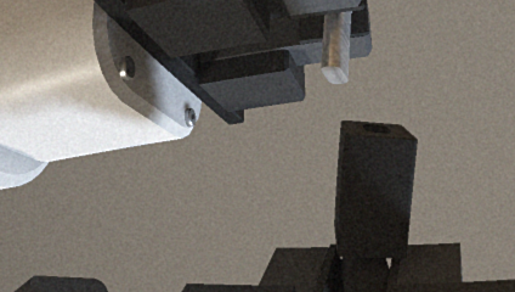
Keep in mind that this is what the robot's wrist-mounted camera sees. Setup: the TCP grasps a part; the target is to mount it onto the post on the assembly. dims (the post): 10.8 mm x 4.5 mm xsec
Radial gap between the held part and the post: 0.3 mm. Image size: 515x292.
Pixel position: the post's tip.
[334, 75]
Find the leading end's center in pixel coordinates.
[376, 128]
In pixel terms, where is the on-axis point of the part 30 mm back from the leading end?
[365, 273]
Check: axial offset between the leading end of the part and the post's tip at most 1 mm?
no
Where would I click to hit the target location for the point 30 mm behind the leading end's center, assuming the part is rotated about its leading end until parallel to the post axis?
[379, 287]
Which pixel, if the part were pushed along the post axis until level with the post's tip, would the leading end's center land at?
[377, 55]
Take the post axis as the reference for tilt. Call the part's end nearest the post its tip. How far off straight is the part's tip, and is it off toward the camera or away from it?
23°, toward the camera
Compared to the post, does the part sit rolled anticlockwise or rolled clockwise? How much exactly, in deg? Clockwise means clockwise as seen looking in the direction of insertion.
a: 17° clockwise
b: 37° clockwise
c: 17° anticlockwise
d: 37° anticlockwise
a
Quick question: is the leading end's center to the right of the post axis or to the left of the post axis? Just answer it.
right
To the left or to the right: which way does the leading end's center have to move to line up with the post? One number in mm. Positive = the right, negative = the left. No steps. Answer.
-8.9
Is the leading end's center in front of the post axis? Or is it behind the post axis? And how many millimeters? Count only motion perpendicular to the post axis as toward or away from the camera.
in front, 11.3 mm
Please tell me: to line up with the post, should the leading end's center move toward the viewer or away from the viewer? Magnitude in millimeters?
away, 11.3 mm
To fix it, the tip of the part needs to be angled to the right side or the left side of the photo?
It needs to be angled to the left side.
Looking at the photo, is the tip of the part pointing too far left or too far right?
It's pointing too far right.
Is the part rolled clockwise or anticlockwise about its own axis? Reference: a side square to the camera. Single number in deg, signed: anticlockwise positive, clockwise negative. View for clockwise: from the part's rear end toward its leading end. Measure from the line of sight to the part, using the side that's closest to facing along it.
-7
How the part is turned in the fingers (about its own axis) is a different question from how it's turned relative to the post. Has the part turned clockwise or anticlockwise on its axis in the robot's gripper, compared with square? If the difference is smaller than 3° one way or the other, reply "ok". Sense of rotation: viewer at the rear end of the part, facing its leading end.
clockwise
